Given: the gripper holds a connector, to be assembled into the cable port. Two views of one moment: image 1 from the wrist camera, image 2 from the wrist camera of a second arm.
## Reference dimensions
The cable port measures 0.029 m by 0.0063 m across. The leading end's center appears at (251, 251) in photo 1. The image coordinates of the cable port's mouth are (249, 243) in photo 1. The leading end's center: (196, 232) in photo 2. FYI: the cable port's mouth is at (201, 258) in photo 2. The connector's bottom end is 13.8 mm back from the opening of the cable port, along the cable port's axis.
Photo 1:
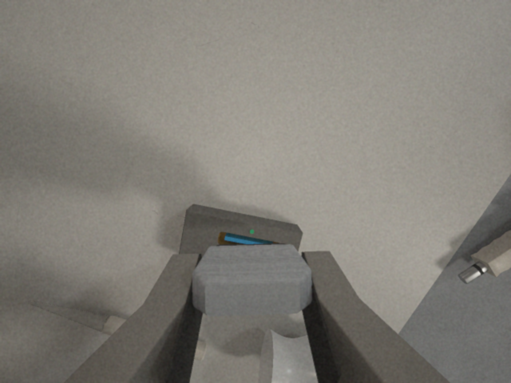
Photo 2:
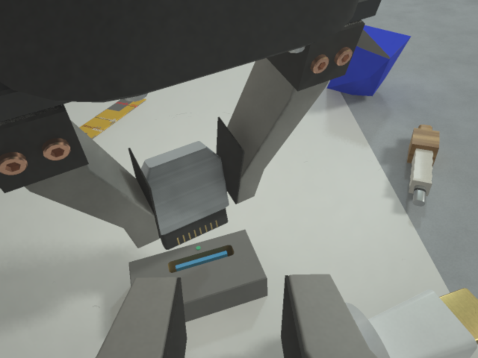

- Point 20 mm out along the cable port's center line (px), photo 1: (249, 264)
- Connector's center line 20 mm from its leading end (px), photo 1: (251, 270)
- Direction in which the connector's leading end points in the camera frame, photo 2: [0.13, 0.84, 0.53]
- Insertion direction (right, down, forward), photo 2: [0.07, 0.77, 0.63]
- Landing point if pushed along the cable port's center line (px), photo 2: (200, 253)
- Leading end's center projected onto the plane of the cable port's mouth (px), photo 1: (251, 238)

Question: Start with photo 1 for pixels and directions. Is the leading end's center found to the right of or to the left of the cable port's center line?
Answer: Right

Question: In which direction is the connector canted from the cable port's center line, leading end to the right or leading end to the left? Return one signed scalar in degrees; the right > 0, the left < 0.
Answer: -0.4

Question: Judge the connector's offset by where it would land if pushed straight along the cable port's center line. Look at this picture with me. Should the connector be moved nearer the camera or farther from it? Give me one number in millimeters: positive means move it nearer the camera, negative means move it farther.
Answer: -2.4 mm

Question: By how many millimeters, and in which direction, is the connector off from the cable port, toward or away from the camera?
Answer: 2.4 mm toward the camera

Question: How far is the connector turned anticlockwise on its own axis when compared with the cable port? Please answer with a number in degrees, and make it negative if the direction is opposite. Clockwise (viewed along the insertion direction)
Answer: 12.6

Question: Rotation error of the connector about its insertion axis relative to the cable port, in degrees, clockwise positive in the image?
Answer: -12.6

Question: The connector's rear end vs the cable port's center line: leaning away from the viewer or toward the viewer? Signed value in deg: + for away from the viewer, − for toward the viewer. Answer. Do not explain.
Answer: -7.7

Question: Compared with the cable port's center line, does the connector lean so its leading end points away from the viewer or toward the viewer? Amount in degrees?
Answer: 7.7° away
